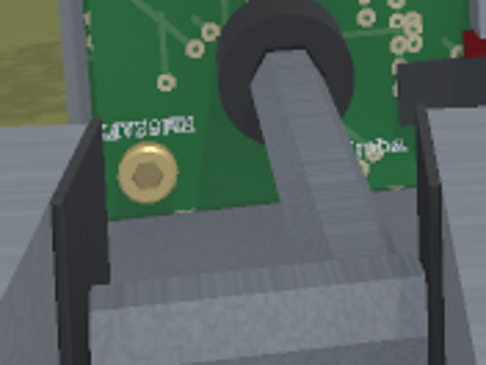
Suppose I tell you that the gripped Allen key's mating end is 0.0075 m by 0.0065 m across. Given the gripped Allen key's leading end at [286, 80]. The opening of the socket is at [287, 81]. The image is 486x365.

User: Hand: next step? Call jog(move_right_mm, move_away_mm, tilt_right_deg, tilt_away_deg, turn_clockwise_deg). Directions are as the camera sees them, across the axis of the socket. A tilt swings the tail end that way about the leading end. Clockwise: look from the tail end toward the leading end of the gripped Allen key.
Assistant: jog(0.1, 0.1, -2, -2, -2)
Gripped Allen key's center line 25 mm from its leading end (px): [317, 170]
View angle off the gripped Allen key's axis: 19 deg
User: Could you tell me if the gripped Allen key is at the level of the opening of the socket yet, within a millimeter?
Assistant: Yes
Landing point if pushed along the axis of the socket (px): [286, 79]
